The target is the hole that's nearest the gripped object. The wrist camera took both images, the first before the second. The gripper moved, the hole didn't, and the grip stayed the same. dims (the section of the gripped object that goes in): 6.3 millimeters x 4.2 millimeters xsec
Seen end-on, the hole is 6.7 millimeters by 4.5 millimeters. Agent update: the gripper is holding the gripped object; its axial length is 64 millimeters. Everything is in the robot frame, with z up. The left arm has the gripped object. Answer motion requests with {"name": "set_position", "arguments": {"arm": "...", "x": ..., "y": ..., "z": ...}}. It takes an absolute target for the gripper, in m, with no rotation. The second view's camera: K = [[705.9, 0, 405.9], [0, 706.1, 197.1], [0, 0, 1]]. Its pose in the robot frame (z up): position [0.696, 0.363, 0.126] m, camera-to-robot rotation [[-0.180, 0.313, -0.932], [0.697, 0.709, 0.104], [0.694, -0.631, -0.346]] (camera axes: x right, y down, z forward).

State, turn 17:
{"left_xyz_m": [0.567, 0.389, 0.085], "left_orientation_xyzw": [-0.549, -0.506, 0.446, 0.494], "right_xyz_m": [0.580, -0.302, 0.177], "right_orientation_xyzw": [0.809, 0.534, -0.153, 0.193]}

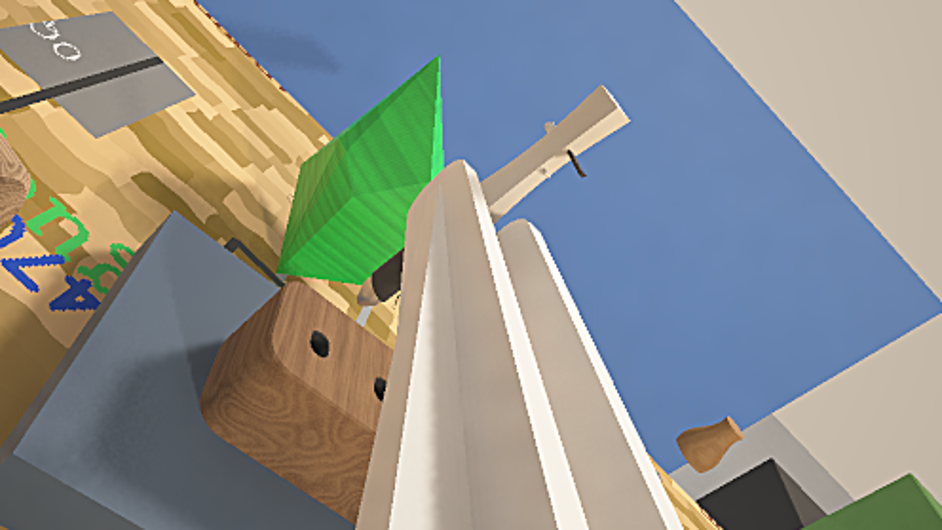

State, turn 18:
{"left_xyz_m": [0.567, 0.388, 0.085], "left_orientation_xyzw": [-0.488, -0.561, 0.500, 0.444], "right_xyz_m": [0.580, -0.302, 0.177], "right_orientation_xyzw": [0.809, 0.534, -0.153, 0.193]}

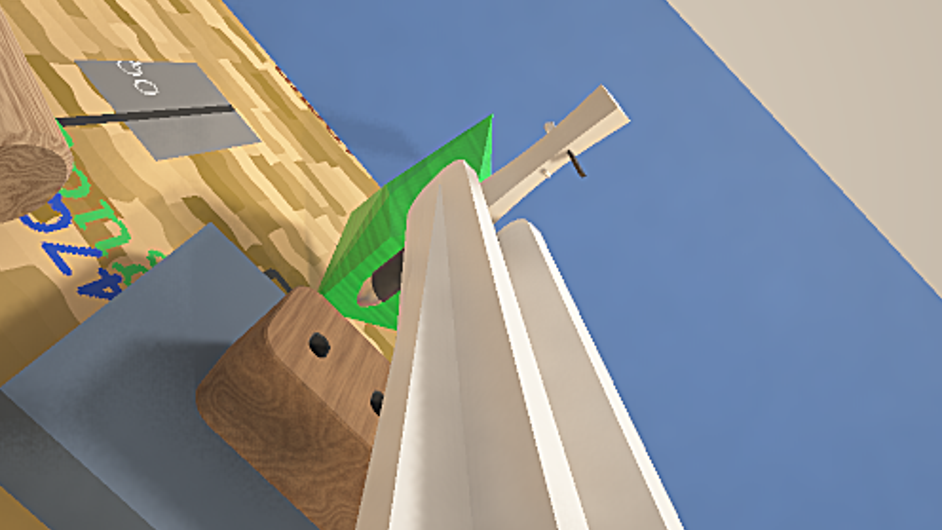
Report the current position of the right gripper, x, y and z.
[0.580, -0.302, 0.177]
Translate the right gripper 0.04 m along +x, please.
{"name": "set_position", "arguments": {"arm": "right", "x": 0.620, "y": -0.302, "z": 0.177}}
